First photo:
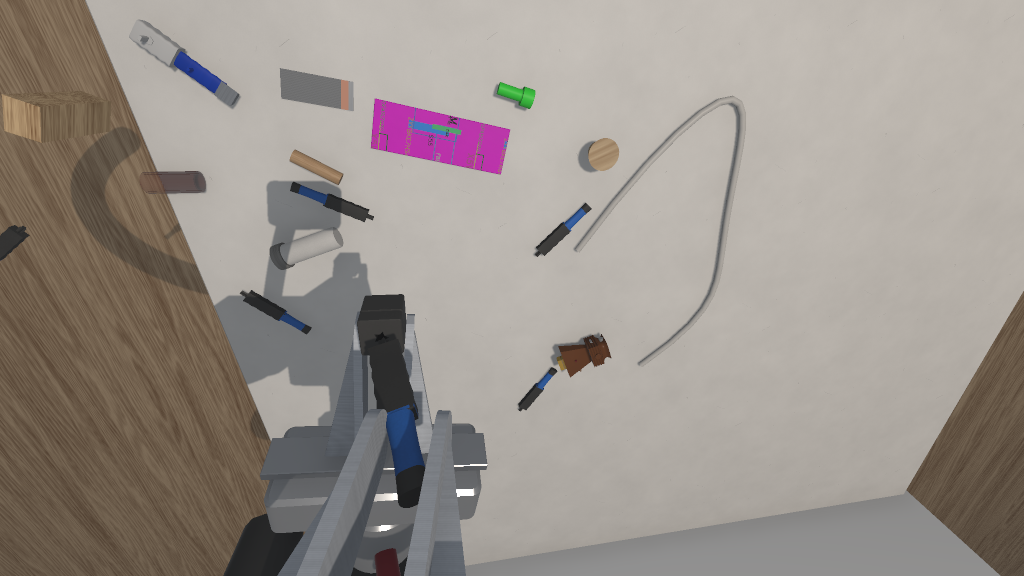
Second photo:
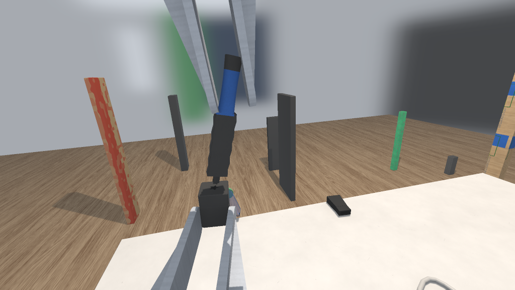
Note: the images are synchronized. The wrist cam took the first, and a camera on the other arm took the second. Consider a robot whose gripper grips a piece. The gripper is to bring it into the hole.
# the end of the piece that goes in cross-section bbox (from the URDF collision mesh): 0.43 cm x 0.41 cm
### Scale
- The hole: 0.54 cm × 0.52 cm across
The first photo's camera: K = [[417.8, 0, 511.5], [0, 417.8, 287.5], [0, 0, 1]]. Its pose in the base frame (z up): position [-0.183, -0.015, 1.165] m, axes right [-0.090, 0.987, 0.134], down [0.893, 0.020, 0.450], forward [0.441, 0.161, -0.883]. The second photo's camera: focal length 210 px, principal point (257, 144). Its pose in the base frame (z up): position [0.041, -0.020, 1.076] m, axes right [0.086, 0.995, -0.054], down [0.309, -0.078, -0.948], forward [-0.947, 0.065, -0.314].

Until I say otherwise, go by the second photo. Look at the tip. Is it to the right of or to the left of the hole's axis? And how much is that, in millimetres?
1.3 mm right
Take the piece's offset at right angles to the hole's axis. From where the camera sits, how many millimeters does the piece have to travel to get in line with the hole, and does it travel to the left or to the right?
1.3 mm, to the left
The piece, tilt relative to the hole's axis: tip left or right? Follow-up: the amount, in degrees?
12° left
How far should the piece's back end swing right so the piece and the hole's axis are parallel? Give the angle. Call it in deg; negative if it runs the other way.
-12
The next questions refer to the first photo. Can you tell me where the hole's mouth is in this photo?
(381, 338)
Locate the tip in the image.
(383, 341)
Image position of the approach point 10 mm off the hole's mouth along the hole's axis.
(378, 351)
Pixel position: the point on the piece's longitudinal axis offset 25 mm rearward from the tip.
(391, 378)
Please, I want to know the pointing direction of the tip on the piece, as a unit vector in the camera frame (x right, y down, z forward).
[-0.37, -0.46, 0.81]
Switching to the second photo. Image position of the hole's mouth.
(213, 187)
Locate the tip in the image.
(215, 182)
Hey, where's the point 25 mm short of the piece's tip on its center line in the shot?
(220, 146)
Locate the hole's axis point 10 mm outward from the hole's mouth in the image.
(212, 173)
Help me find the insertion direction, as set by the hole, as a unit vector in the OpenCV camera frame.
[0.02, 0.95, 0.32]
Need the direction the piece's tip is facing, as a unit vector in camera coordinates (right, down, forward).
[-0.19, 0.93, 0.30]
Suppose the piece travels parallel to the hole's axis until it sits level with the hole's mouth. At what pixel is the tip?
(215, 187)
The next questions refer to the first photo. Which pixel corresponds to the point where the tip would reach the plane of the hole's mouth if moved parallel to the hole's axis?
(384, 337)
